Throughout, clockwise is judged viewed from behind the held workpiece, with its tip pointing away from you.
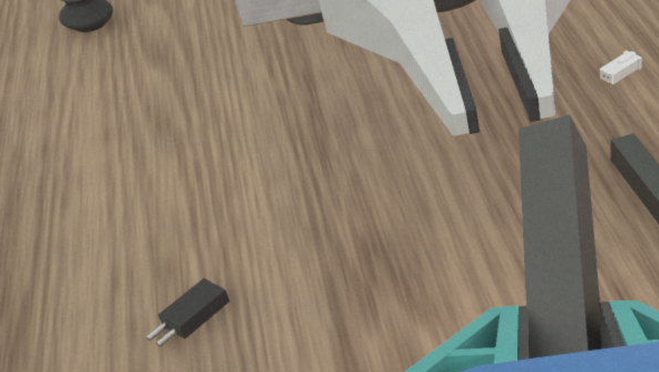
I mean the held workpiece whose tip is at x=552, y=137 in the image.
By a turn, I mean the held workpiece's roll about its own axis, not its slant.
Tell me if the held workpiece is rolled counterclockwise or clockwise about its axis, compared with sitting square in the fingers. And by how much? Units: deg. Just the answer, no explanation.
Counterclockwise, 19.4°
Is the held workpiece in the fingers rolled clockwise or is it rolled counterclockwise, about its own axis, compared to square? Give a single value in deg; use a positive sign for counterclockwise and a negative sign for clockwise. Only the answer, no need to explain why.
19.4
